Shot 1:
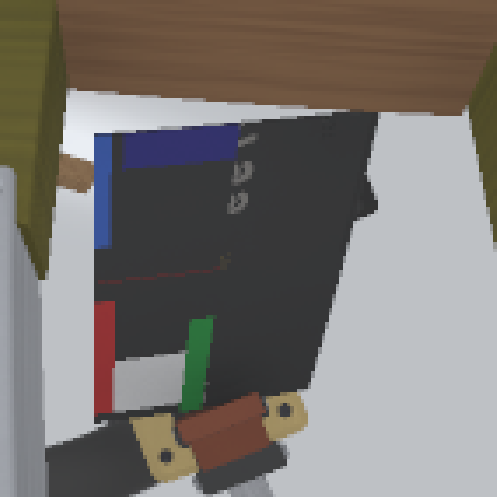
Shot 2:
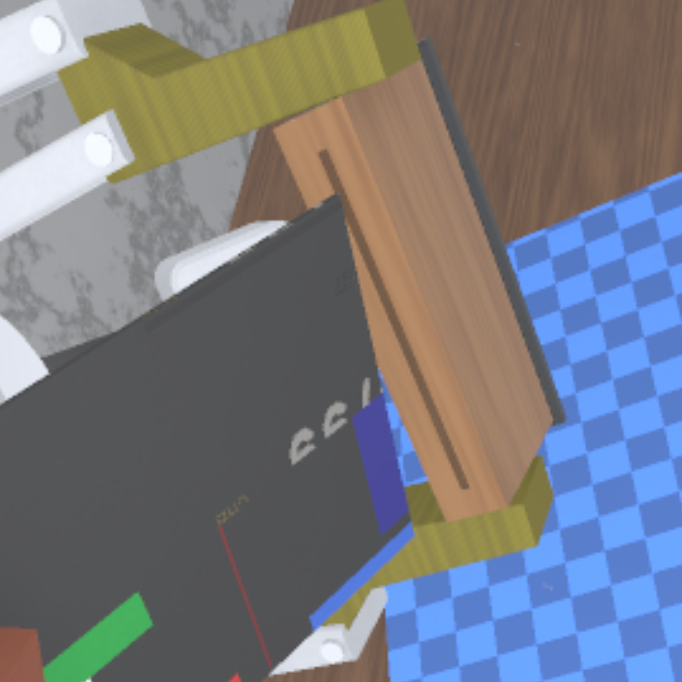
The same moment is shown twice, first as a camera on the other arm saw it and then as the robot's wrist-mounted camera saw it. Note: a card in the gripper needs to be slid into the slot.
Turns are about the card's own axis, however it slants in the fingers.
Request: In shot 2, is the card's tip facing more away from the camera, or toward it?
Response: Away

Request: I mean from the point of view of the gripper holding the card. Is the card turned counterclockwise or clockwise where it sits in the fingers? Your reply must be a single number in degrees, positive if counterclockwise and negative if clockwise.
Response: 14

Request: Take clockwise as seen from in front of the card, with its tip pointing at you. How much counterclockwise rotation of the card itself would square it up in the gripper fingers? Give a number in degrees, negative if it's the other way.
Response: 14

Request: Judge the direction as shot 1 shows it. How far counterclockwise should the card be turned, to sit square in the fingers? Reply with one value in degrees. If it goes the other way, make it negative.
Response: 14

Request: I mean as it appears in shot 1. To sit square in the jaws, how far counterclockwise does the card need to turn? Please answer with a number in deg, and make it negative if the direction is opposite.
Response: 14
